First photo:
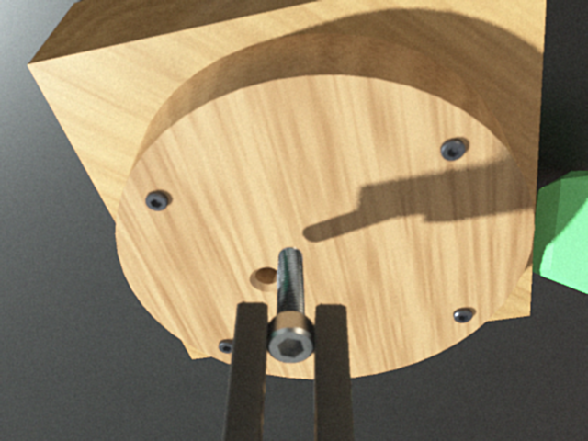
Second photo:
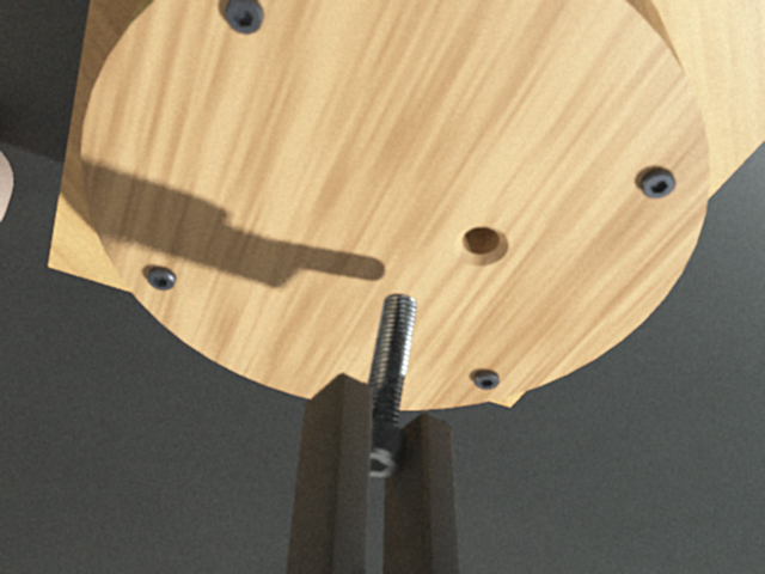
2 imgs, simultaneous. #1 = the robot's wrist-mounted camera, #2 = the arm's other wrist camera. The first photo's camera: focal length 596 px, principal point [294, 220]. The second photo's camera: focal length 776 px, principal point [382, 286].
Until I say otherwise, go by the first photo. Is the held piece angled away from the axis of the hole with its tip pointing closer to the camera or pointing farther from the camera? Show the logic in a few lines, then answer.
If it were straight, the held piece would be seen about 45° from end-on
It's seen about 35° from end-on
Its back end leans 45 - 35 = 10° closer to the camera, so its tip points farther from the camera
Final answer: Farther

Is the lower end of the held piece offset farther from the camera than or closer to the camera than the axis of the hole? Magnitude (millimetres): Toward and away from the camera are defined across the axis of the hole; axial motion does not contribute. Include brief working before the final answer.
The first photo: tip at [290, 256], hole at [267, 279]
The second photo: tip at [400, 302], hole at [481, 246]
Let g be the gap along the axis, d the offset away from the first photo's camera, and s the offset to the right in the first photo
s ≈ 5.3 mm
In the first photo it looks -5.7 mm out along the axis: 0.73 g + 0.68 d - 0.02 s = -5.7
In the second photo it looks 8.7 mm out along the axis: 0.68 g - 0.51 d - 0.53 s = 8.7
Solving: g = 6.0 mm, d = -14.6 mm
Final answer: Closer, 14.6 mm

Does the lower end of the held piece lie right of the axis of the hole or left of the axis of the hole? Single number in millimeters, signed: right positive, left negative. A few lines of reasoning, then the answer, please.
Tip at [290, 256], hole at [267, 279]
Gap along the axis ≈ 6.0 mm
Pushed straight in, it lands at [290, 238]
Its miss has a component of 21.5 px right
Scale that way ≈ 4.05 px/mm
Offset = 21.5 / 4.05 = 5.3 mm
Final answer: 5.3

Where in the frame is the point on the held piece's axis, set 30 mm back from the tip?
[290, 347]

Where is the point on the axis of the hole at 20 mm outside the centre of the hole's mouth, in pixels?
[263, 343]

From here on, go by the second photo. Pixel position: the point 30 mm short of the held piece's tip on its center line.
[370, 464]

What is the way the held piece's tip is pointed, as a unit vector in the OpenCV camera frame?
[0.16, -0.79, 0.60]

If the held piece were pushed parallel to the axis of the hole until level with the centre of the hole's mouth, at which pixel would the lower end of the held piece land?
[401, 277]
